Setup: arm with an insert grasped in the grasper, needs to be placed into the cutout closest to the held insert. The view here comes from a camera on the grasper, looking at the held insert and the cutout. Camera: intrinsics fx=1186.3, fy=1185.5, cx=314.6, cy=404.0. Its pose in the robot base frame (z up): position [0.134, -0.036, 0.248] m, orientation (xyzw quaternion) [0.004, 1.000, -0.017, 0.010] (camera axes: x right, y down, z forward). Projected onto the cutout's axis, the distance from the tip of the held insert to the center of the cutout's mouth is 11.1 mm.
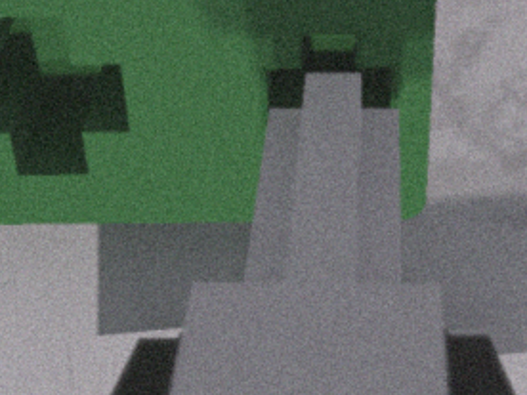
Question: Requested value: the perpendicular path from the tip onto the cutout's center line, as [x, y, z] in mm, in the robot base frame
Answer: [0.9, 0.0, 0.0]

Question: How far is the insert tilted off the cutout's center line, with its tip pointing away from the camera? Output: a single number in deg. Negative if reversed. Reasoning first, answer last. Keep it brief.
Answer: If it were straight, the insert would be seen about 30° from end-on
It's seen about 29° from end-on
Its tail end leans 30 - 29 = 1° nearer to the camera, so its tip points further from the camera
Final answer: +1

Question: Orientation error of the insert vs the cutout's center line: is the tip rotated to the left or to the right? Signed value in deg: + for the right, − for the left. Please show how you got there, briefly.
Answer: Tip at [334, 129]
50 mm back along its center line: [322, 319]
If it were straight, that would be at [335, 324]
The difference has a component of 13.5 px to the left
At about 7.61 px/mm, that's 13.5 / 7.61 = 1.8 mm
Its tail end leans asin(1.8 / 50) = 2° that way, so its tip points to the right
Final answer: +2

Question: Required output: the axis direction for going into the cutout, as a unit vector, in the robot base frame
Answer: [0.00, -0.71, -0.71]

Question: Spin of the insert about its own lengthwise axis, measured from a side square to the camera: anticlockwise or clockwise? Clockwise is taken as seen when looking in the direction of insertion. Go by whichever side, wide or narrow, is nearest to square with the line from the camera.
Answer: Anticlockwise

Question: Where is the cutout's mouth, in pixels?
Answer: [328, 96]

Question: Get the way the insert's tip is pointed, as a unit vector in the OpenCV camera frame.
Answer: [0.04, -0.67, 0.74]

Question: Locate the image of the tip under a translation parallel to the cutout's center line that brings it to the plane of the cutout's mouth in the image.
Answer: [334, 95]

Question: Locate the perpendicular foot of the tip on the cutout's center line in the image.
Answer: [328, 129]

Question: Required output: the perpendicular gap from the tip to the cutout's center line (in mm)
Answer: 0.9
